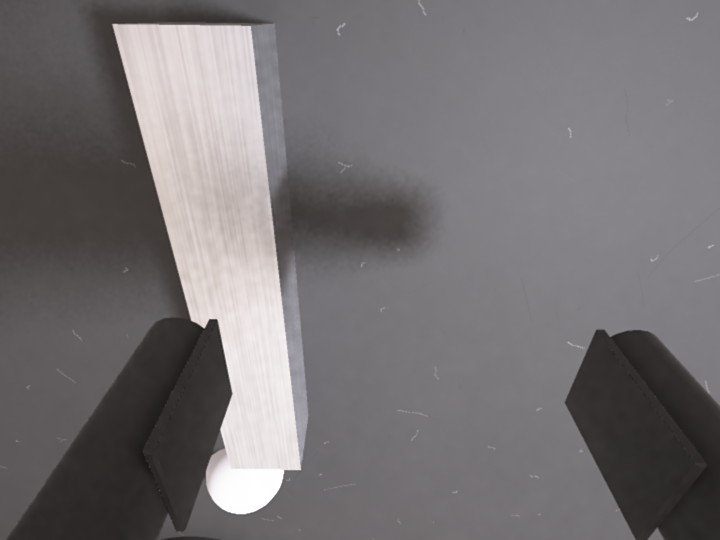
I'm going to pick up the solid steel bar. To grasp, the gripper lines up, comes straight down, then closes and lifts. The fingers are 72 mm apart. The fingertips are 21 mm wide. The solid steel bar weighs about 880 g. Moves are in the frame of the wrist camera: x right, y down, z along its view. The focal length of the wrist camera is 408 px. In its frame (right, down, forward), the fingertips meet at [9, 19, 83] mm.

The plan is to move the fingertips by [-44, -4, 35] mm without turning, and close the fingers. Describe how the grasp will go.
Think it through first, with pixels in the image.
Open fingertips: [113, 318] and [362, 325]
Their height above the table: 30 mm
Way in: clear.
Between the pads: nothing. They close 4 mm short of it.
Answer: The fingers miss it, and close on air.

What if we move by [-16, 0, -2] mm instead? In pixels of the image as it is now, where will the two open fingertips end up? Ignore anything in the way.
[140, 360] and [503, 370]
